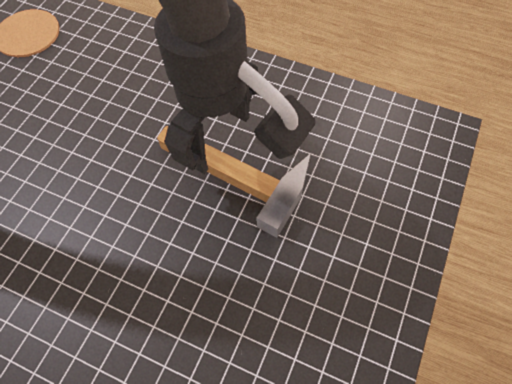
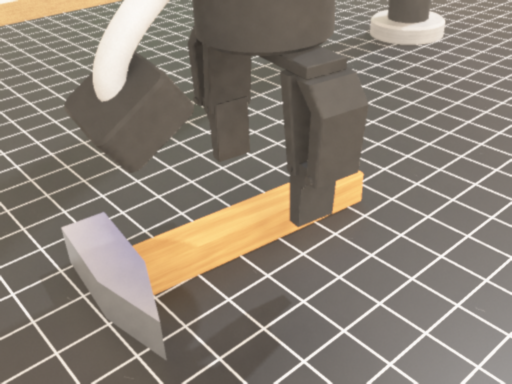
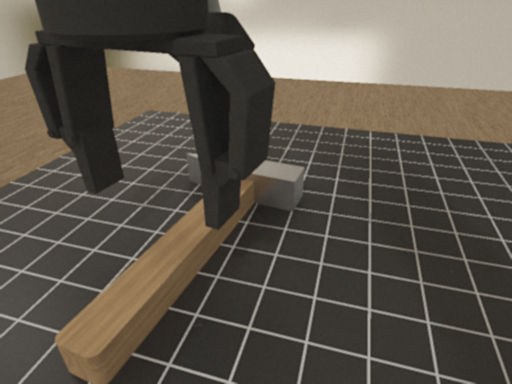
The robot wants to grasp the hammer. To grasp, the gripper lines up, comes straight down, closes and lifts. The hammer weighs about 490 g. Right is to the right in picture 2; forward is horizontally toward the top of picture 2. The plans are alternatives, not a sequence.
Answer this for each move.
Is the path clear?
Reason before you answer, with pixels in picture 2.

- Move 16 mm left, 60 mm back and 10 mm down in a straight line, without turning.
Path of the gripper's tip: [267, 182] to [238, 262]
Height above the table: 44 mm to 34 mm
Nothing is in the way.
Answer: Yes

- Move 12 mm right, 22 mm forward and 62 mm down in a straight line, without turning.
Path of the gripper's tip: [267, 182] to [286, 242]
Height above the table: 44 mm to -17 mm
After 49 mm, a finger hits the table at [237, 206].
Answer: No

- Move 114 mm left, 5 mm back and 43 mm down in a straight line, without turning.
Path of the gripper's tip: [267, 182] to [87, 249]
Height above the table: 44 mm to 1 mm
After 76 mm, a finger hits the hammer at [162, 262].
Answer: No
